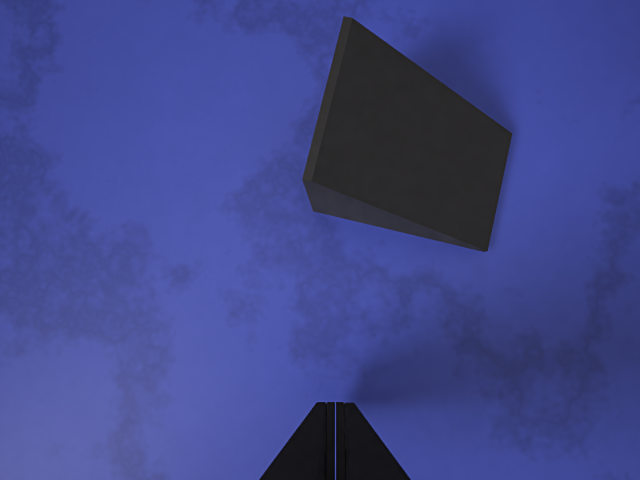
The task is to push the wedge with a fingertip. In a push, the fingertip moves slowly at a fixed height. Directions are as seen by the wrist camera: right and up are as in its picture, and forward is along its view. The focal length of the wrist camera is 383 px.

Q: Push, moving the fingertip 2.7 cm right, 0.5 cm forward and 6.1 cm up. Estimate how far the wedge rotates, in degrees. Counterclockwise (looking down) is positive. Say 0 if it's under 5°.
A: 24
